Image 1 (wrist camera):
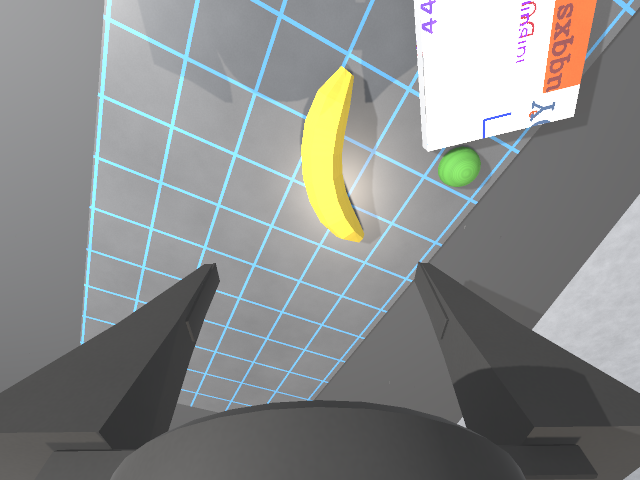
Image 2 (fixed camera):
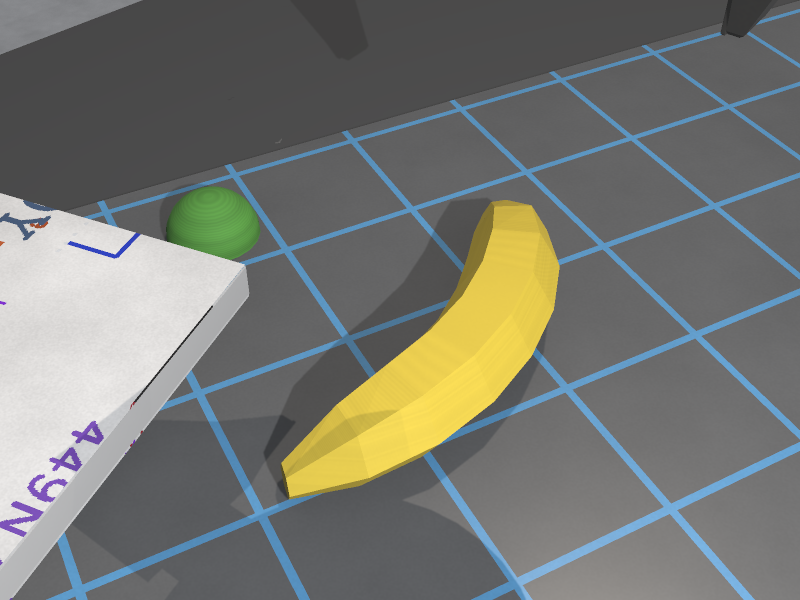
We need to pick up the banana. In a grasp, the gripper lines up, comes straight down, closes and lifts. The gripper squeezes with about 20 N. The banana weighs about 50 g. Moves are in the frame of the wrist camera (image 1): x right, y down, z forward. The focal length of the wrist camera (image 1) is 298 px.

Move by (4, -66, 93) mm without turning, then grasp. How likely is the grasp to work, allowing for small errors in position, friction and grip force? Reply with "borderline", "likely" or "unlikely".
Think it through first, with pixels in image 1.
Open fingertips: (266, 168) and (380, 167)
Their height above the table: 6 mm
Way in: clear.
The fingers overlap it by 19 mm from their tips.
Width at the pads: 28 mm
Once gripped, the pads press on it about 5° from head-on.
Weight: about 50 g
Center of mass: (330, 173), 6 mm horizontally from the middle of where it's gripped
The pads can hold that.
Answer: likely

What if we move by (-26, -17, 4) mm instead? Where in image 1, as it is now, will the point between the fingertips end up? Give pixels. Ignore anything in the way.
(258, 230)

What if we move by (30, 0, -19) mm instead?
(402, 276)
